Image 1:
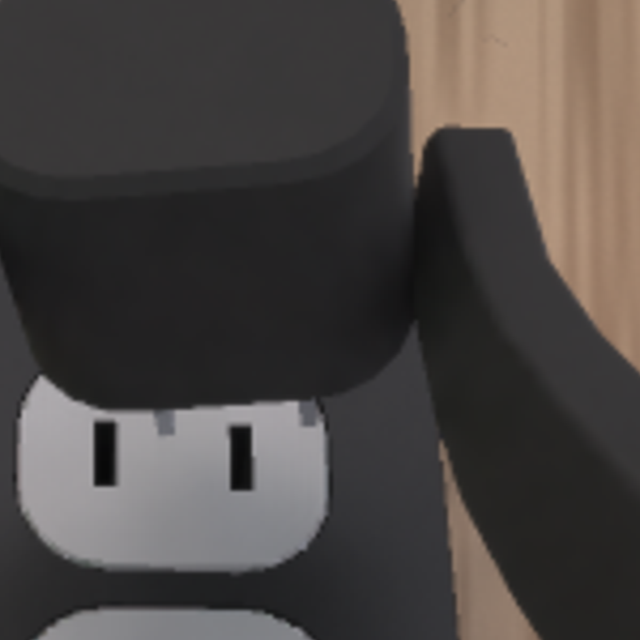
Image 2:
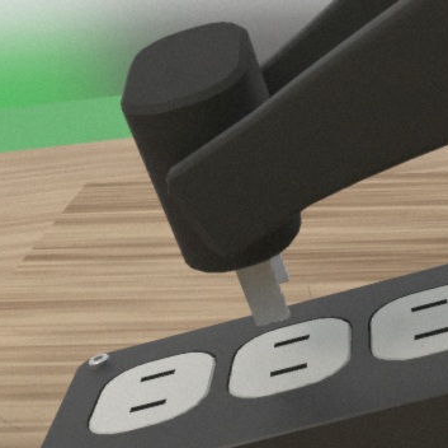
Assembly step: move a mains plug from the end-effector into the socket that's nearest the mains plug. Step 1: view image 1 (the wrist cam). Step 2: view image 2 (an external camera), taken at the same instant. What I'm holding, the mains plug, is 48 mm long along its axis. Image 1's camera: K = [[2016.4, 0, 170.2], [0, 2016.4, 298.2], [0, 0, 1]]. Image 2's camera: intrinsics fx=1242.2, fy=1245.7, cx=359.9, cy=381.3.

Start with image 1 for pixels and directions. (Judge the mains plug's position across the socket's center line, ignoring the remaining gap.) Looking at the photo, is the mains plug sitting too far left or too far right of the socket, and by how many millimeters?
Too far right, 4.9 mm
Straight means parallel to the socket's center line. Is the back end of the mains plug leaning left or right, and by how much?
Left, 10°
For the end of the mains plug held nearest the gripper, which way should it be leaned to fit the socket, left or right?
right
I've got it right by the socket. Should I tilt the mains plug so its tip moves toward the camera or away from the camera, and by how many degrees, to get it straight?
Tip toward the camera, 2°
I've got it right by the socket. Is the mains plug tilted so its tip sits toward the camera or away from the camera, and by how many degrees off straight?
Tip away from the camera, 2°
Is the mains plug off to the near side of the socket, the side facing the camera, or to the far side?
far
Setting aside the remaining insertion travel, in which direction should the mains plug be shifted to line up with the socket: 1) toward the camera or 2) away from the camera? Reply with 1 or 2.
1
